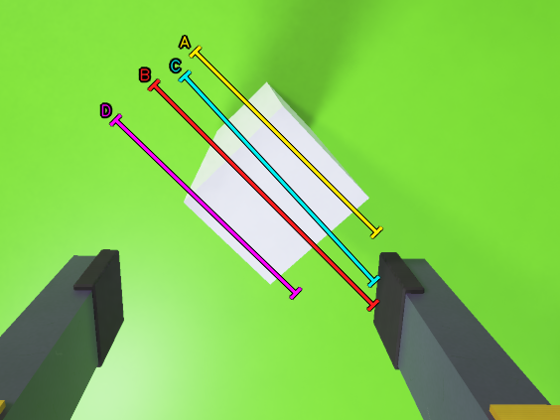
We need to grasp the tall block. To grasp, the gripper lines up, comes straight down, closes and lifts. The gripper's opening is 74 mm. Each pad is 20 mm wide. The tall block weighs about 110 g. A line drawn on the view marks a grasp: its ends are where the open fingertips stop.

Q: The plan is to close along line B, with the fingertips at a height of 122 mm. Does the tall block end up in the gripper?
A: No.
